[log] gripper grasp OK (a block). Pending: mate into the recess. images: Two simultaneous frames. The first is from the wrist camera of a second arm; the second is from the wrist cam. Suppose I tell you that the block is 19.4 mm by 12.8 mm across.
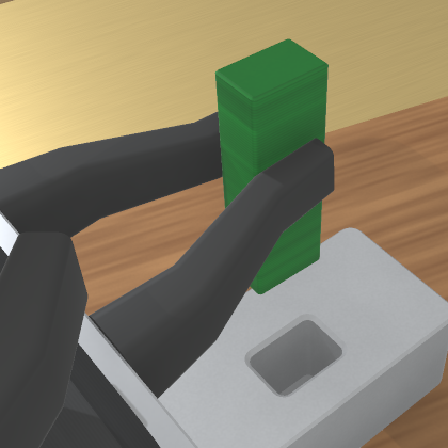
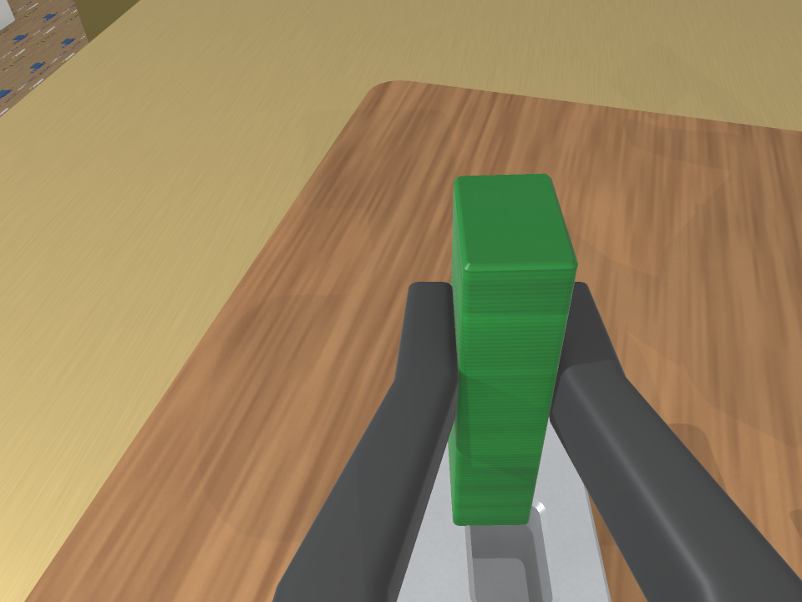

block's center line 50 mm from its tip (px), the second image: (506, 257)

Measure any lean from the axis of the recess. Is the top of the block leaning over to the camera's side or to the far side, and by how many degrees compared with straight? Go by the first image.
To the far side, 3 degrees.

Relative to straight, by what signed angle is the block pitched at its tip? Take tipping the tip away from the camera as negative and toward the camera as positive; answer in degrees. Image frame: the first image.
+3°
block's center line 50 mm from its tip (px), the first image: (272, 94)
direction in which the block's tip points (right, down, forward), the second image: [0.03, 0.74, 0.67]
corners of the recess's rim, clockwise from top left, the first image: (245, 357), (308, 314), (346, 349), (282, 396)
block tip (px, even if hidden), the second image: (485, 476)

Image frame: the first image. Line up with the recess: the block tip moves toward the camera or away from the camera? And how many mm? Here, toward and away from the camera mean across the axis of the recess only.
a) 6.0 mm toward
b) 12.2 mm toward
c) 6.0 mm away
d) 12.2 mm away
a

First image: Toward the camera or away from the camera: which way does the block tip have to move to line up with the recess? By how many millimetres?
toward, 6.0 mm
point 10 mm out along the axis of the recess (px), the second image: (514, 530)
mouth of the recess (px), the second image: (509, 551)
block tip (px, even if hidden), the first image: (274, 263)
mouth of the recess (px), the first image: (296, 353)
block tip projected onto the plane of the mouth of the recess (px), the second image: (474, 551)

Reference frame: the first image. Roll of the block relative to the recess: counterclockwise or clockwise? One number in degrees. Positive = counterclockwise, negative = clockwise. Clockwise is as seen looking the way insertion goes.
0
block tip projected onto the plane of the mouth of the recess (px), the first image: (278, 336)

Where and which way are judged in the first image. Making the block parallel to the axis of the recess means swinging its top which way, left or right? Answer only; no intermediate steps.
left

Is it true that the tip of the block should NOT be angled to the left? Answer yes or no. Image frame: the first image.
yes

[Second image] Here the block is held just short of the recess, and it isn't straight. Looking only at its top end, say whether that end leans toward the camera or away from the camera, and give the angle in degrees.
Away from the camera, 3°
